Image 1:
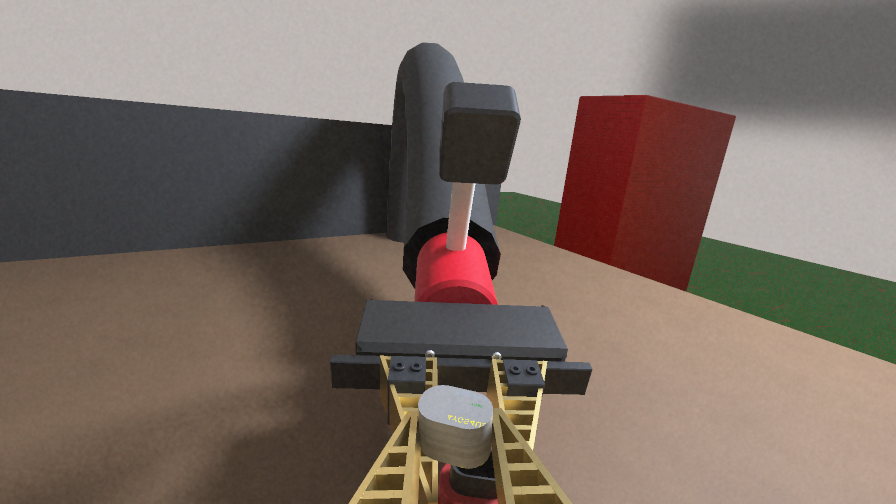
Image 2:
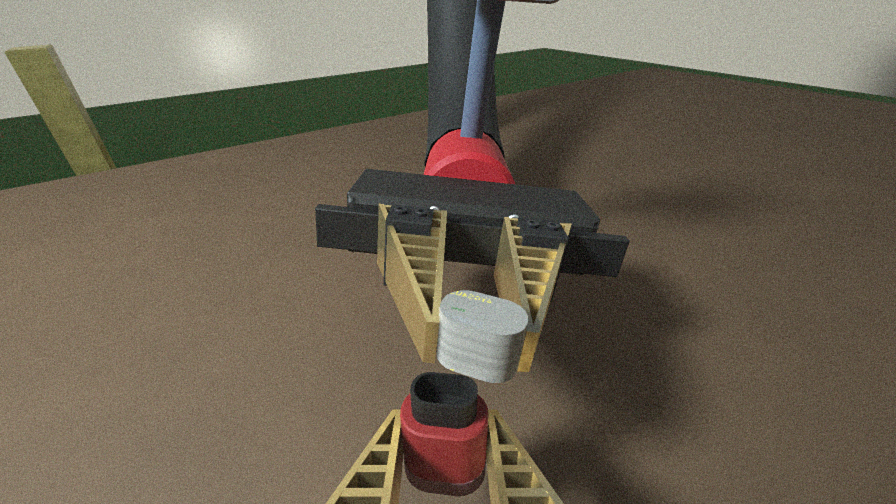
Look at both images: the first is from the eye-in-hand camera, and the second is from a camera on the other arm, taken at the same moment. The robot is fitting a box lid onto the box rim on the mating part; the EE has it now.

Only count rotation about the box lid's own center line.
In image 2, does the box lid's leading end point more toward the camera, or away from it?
Away
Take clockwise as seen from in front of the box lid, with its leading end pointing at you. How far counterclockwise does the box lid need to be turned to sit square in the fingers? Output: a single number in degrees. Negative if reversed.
-19
